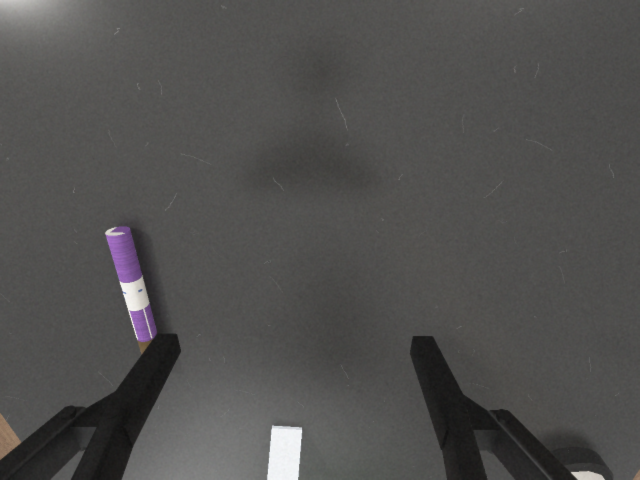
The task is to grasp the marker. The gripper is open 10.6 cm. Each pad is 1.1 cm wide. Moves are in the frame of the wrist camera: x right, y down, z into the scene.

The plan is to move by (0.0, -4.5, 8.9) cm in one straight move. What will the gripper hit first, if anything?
Nothing

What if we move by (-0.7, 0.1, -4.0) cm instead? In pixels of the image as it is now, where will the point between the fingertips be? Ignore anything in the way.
(267, 383)

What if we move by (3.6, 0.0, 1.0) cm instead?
(371, 336)

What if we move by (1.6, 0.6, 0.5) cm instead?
(330, 354)

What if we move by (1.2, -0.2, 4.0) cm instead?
(321, 318)

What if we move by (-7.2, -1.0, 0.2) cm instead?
(140, 320)

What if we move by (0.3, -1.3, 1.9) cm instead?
(304, 308)

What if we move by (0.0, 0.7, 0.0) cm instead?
(295, 358)

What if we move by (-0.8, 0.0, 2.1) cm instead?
(282, 331)
